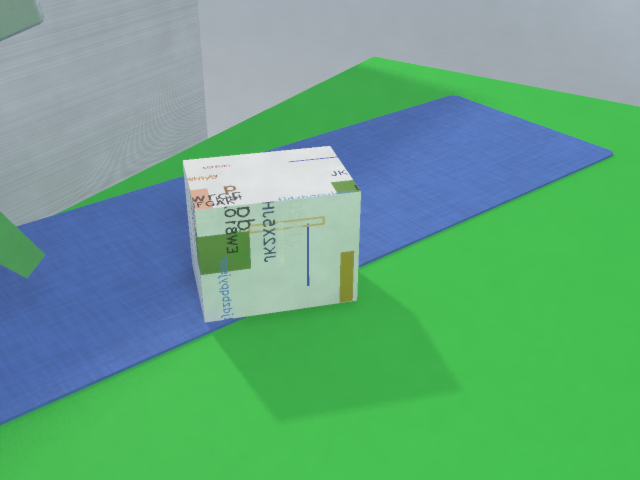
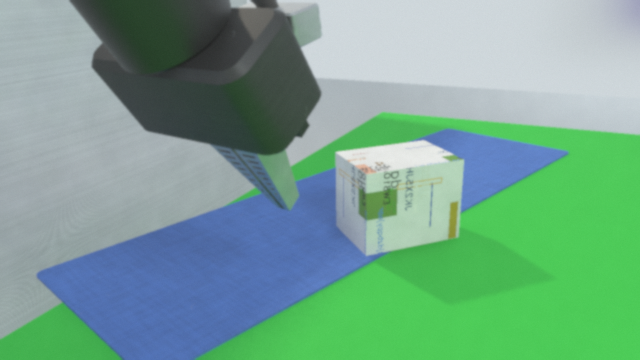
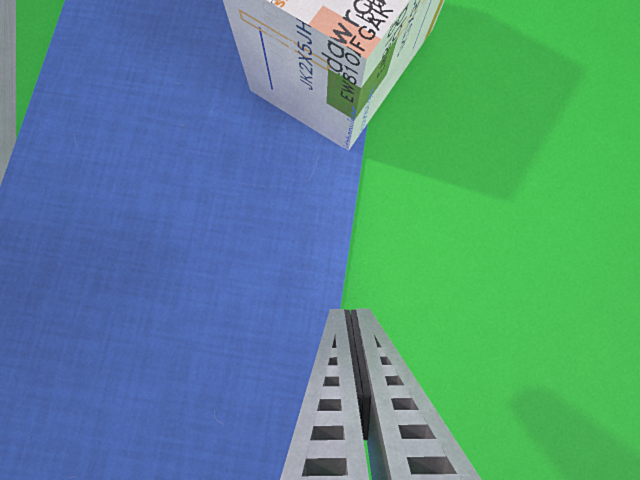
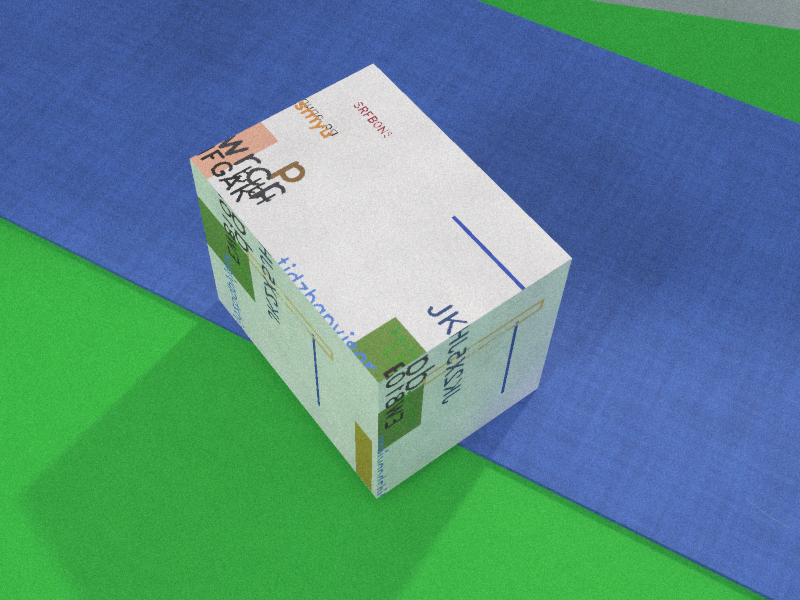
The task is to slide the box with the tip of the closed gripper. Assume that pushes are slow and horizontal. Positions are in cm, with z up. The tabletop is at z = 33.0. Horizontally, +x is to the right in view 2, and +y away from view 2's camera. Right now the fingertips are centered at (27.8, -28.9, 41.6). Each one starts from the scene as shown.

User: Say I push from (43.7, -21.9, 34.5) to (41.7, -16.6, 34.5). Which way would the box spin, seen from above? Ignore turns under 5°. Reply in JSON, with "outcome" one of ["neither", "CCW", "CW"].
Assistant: {"outcome": "CCW"}

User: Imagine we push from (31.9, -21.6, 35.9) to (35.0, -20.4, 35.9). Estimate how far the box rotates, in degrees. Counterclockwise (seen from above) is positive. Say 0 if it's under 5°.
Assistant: 9

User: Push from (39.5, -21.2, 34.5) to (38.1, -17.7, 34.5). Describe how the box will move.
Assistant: It slides along with almost no turn.

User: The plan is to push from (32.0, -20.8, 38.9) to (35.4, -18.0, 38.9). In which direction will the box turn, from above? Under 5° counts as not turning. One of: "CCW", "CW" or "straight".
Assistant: straight

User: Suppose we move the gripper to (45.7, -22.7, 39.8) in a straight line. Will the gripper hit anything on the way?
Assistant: No

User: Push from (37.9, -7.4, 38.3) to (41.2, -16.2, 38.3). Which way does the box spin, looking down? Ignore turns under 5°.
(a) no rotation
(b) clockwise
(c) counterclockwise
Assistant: b
